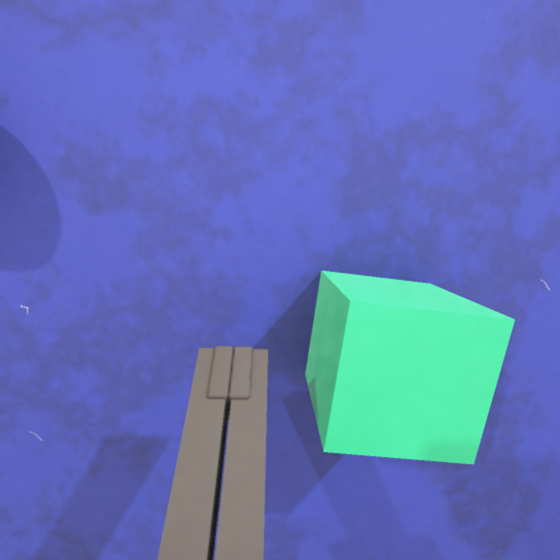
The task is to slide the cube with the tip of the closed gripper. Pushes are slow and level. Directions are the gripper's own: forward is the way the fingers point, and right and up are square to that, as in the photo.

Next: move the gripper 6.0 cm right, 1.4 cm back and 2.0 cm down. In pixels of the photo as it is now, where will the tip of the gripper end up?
(386, 420)

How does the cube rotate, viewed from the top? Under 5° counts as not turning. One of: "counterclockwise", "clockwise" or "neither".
counterclockwise

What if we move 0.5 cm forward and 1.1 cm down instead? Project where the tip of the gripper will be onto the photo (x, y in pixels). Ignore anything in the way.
(237, 362)

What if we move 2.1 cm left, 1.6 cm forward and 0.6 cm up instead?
(183, 312)

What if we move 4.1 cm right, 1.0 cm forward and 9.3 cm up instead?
(435, 65)

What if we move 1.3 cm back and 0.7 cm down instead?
(232, 402)
